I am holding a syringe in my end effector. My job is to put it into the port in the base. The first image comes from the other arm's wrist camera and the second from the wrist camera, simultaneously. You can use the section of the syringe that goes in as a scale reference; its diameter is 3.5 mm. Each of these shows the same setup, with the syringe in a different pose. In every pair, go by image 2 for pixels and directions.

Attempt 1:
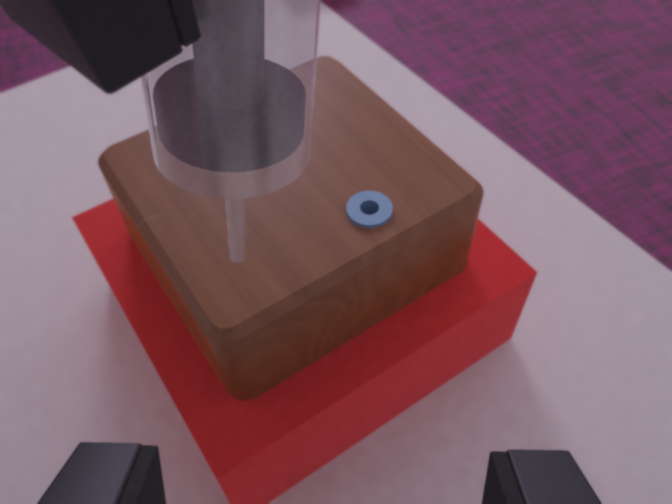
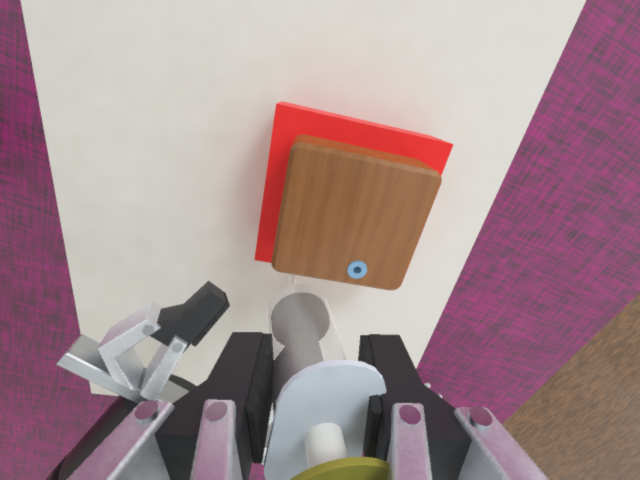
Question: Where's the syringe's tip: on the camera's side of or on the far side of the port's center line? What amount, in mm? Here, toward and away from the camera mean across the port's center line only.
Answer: camera's side, 5.8 mm
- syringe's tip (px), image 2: [291, 276]
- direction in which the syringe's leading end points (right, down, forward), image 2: [-0.19, -0.43, 0.88]

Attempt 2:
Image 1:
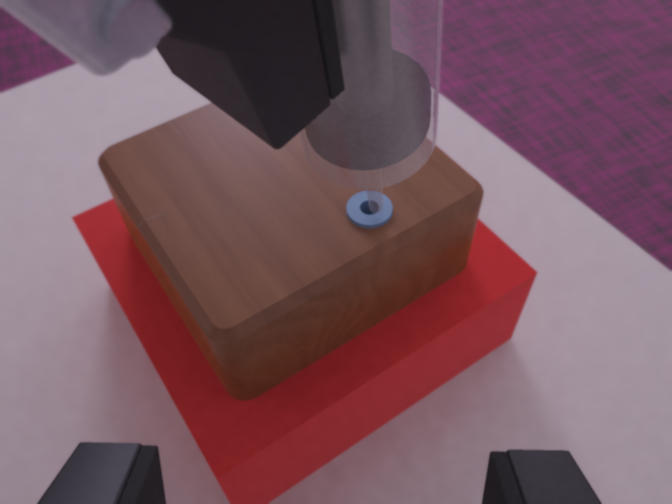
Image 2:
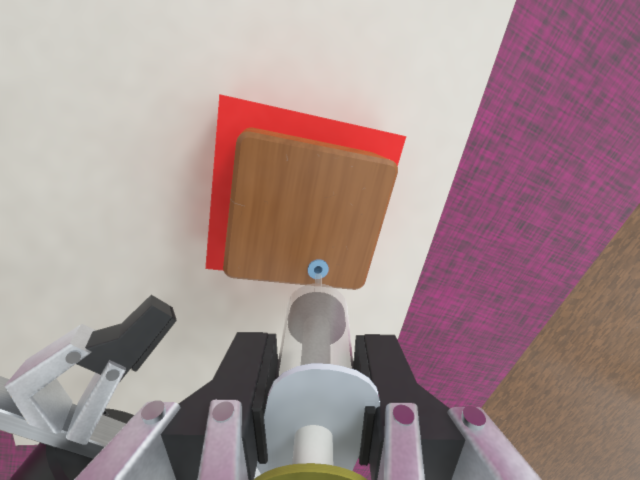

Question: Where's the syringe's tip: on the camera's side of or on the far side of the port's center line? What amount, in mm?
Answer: far side, 2.0 mm
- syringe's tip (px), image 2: [318, 275]
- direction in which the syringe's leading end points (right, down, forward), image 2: [0.01, -0.44, 0.90]

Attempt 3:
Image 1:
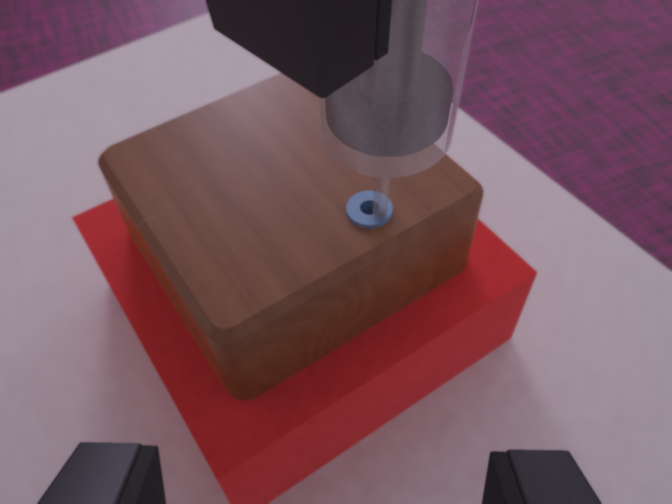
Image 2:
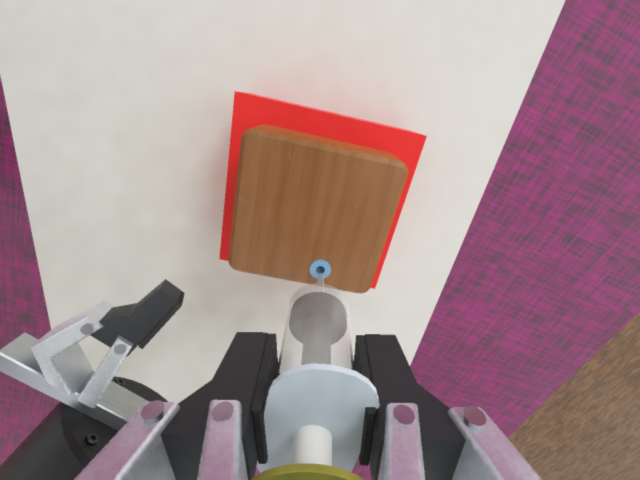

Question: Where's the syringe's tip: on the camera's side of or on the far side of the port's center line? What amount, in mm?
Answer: far side, 2.9 mm
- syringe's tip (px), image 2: [320, 275]
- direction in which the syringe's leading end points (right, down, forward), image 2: [0.03, -0.44, 0.90]

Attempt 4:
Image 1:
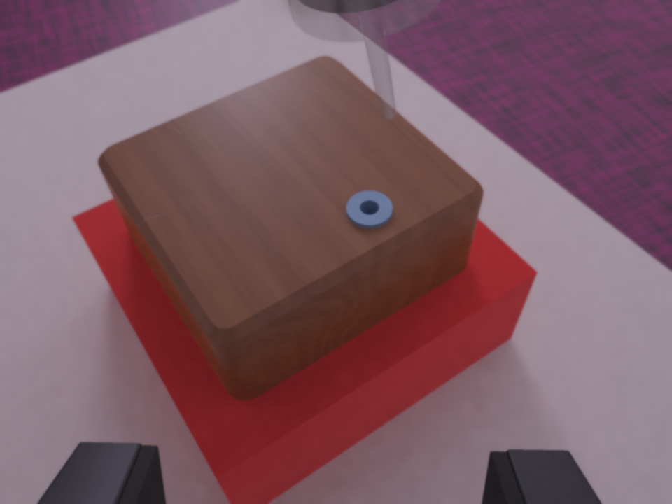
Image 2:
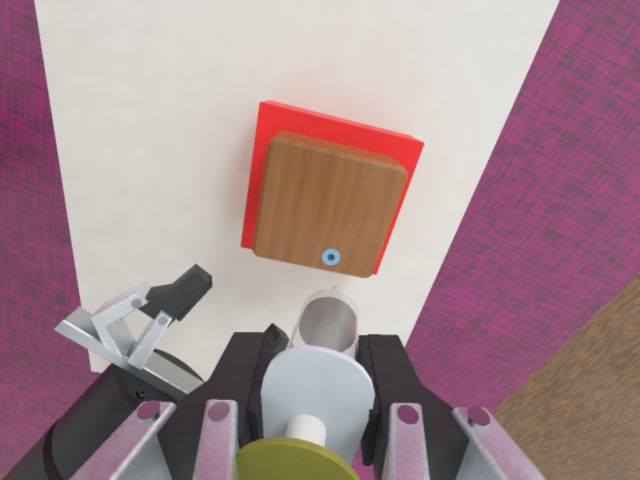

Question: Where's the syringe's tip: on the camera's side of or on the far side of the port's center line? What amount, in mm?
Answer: far side, 2.4 mm
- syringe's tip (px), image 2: [335, 287]
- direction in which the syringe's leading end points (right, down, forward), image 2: [0.14, -0.32, 0.94]

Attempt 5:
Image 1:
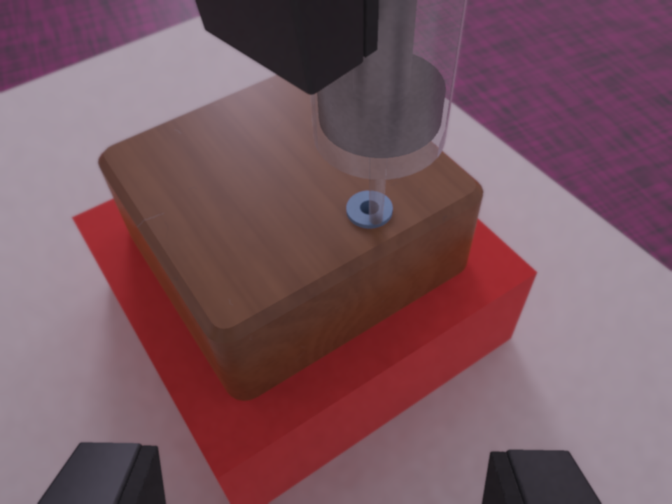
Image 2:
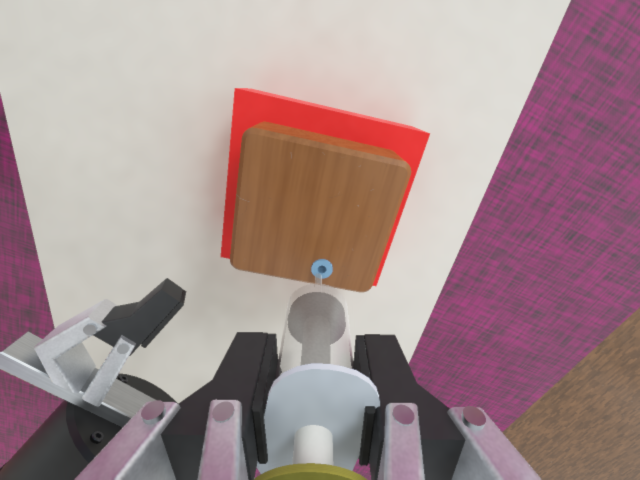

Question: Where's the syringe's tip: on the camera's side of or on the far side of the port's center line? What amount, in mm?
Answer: far side, 3.4 mm
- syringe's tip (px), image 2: [318, 275]
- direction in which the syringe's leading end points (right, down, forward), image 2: [0.01, -0.44, 0.90]
